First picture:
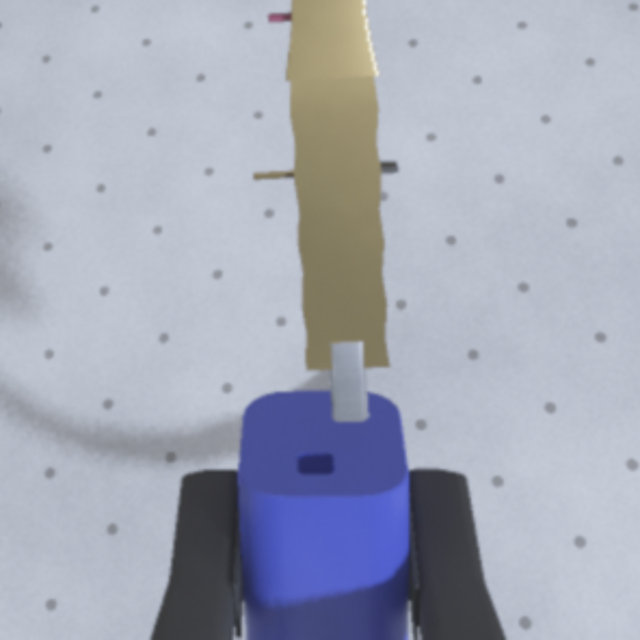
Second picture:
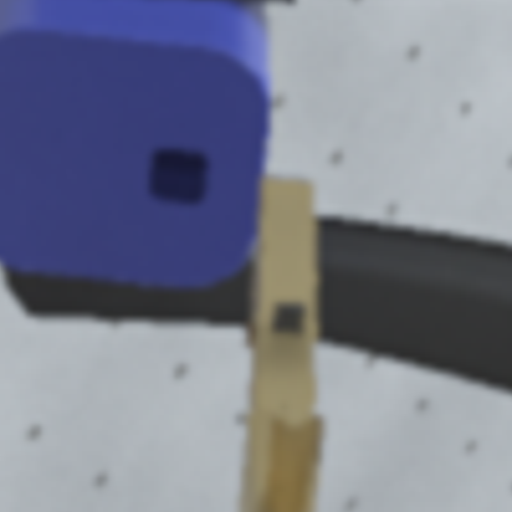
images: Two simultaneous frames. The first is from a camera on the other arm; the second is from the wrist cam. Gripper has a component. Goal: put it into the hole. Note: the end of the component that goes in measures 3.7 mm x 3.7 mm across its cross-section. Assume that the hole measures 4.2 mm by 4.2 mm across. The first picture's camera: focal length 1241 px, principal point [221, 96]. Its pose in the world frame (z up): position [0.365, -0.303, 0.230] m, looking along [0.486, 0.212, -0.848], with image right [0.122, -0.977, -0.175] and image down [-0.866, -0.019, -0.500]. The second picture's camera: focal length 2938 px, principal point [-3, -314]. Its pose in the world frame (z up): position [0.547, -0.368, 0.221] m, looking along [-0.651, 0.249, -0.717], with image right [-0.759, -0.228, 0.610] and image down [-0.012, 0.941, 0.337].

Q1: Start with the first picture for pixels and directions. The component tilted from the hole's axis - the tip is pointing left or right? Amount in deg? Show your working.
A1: Tip at [349, 413]
30 mm back along its center line: [335, 139]
If it were straight, that would be at [345, 141]
The difference has a component of 9.9 px left
At about 10.25 px/mm, that's 9.9 / 10.25 = 1.0 mm
Its rear end leans asin(1.0 / 30) = 2° that way, so its tip points right
Answer: right, 2°

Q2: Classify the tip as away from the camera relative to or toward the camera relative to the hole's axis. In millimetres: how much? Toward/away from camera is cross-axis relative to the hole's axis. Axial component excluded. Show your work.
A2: The first picture: tip at [349, 413], hole at [315, 463]
The second picture: tip at [284, 199], hole at [178, 176]
Let g be the gap along the axis, d the offset away from the first picture's camera, and s the offset to the right in the first picture
s ≈ 3.8 mm
In the first picture it looks 5.1 mm out along the axis: 0.84 g + 0.55 d - 0.01 s = 5.1
In the second picture it looks 7.3 mm across the axis (right is positive): -1.0 d + 0.08 s = 7.3
Solving: g = 10.7 mm, d = -7.0 mm
Answer: toward, 7.0 mm

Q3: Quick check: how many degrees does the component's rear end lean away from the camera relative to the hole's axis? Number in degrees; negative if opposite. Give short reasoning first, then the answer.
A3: Tip at [349, 413]
30 mm back along its center line: [335, 139]
If it were straight, that would be at [345, 141]
The difference has a component of 2.5 px away from the camera
At about 3.31 px/mm, that's 2.5 / 3.31 = 0.8 mm
Its rear end leans asin(0.8 / 30) = 2° that way, so its tip points toward the camera
Answer: +2
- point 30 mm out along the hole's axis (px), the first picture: [309, 216]
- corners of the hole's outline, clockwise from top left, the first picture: [297, 453], [334, 453], [334, 474], [296, 474]
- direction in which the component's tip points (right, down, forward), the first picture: [0.07, 0.96, 0.26]
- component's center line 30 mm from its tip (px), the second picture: [280, 421]
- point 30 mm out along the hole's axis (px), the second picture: [171, 368]
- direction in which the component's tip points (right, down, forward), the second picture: [0.10, -0.27, 0.96]
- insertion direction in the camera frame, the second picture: [0.07, -0.24, 0.97]
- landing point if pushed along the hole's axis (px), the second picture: [281, 139]
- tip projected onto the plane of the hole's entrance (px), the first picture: [351, 501]
